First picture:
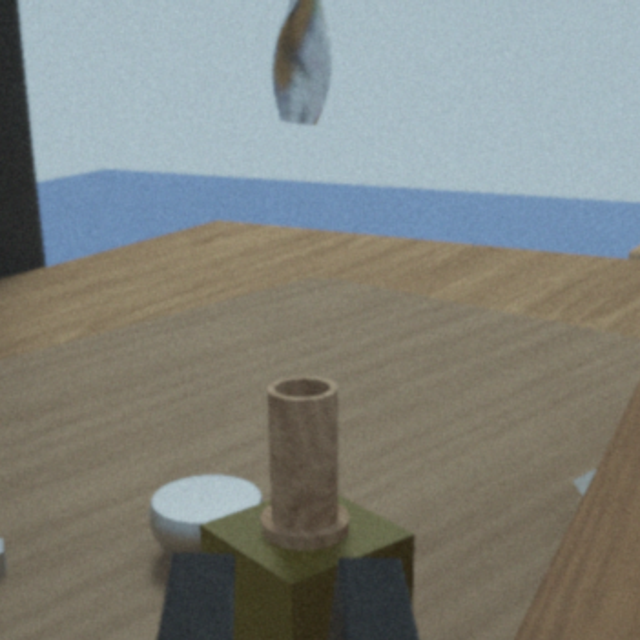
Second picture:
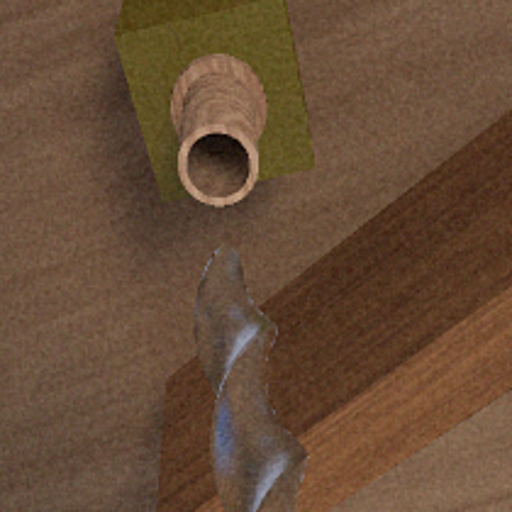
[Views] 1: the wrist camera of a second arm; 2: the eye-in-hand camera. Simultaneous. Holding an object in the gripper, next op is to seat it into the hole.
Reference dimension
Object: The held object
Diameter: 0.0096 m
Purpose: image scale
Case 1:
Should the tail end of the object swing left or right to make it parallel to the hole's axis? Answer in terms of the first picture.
Left
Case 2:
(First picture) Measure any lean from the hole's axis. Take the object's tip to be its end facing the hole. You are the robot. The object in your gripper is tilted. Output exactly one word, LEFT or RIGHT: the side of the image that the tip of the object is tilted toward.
LEFT
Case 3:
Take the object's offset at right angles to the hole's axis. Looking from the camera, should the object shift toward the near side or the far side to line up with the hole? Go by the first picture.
Near side
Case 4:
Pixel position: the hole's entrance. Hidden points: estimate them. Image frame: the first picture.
[302, 387]
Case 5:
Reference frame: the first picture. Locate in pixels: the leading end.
[298, 122]
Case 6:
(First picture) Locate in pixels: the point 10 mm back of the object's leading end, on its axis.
[302, 56]
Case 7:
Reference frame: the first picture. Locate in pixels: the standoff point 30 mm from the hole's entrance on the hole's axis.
[298, 216]
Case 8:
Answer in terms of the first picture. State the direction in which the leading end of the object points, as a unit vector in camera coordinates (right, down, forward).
[-0.05, 0.93, 0.38]
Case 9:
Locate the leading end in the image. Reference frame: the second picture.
[227, 282]
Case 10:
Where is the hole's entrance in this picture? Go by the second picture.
[218, 165]
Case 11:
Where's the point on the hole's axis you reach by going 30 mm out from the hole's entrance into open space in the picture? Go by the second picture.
[216, 249]
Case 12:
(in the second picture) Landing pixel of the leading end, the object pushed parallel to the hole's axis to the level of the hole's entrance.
[227, 149]
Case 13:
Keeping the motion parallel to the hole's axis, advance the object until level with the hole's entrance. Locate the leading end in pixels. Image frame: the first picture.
[303, 382]
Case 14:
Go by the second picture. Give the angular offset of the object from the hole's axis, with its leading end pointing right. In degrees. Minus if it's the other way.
-5
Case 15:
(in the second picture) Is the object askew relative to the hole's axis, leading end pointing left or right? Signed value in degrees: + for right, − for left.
-5
